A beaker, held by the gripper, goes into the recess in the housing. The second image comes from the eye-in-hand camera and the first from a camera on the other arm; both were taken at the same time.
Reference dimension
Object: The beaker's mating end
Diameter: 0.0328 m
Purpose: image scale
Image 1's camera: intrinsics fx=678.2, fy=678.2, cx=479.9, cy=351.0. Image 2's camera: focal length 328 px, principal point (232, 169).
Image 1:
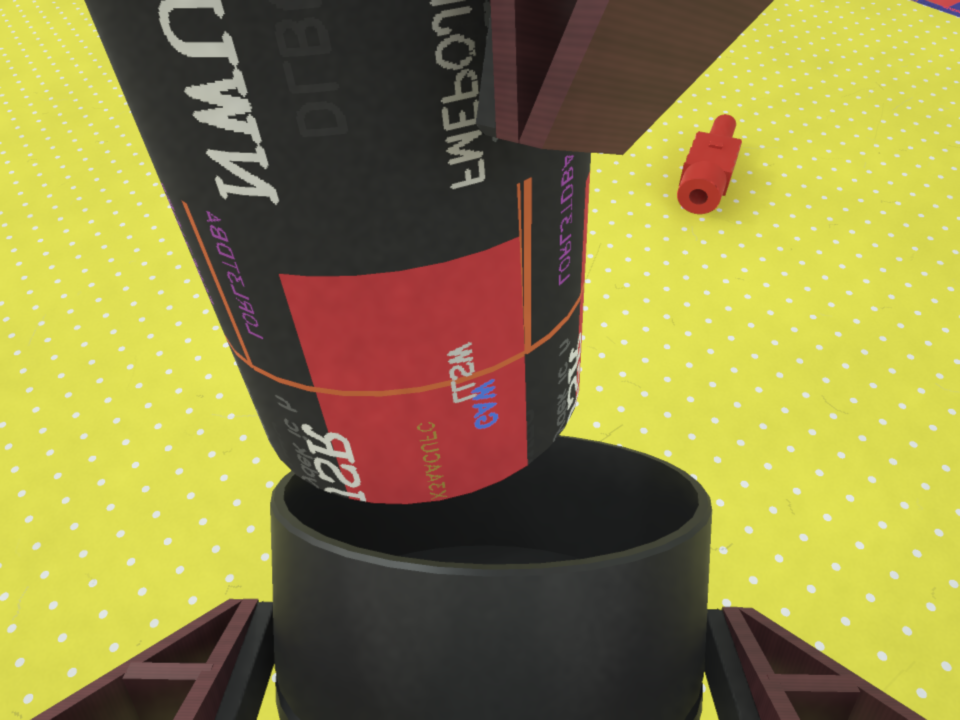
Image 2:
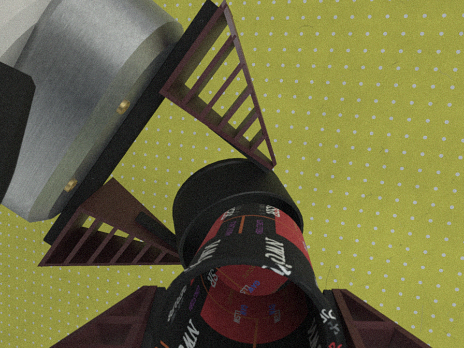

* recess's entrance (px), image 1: (490, 478)
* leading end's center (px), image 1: (421, 379)
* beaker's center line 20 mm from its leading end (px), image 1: (392, 205)
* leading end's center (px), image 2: (255, 251)
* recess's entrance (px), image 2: (244, 244)
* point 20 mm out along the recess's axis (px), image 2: (261, 288)
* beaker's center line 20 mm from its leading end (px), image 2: (251, 282)
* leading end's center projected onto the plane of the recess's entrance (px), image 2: (244, 225)
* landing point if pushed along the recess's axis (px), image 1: (422, 495)
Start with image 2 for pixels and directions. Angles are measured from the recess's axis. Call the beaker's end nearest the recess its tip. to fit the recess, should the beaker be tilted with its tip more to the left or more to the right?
left
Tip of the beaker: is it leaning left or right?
Right.
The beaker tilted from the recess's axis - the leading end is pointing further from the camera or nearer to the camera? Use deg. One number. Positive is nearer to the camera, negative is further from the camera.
-29
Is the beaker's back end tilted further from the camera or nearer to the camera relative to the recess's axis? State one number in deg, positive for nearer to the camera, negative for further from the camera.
+29
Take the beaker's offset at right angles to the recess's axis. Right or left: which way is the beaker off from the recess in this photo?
It's off to the right.
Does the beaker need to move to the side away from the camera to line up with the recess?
Yes
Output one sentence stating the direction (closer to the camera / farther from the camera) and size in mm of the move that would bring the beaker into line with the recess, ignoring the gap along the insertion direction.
Move it 9.1 mm farther from the camera.
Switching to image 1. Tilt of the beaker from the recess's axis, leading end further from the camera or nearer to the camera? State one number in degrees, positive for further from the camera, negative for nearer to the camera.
+31
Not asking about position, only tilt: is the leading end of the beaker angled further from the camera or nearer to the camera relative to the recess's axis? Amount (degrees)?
31° further
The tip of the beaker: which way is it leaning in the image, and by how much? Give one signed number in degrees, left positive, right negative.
-6°
